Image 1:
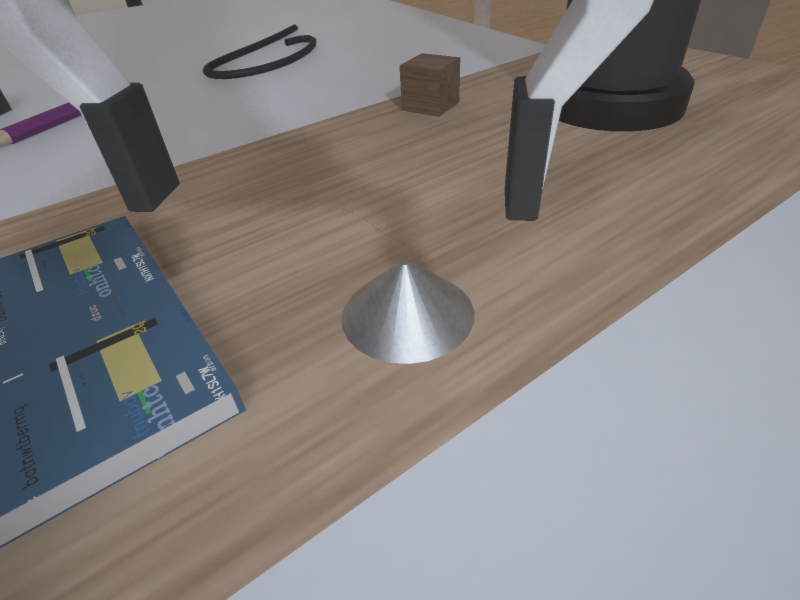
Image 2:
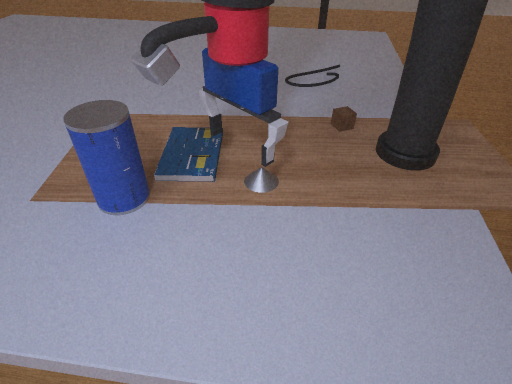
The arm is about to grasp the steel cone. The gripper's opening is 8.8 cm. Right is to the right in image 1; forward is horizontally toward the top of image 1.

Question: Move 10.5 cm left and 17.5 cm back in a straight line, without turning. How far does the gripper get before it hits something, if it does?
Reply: About 9.5 cm
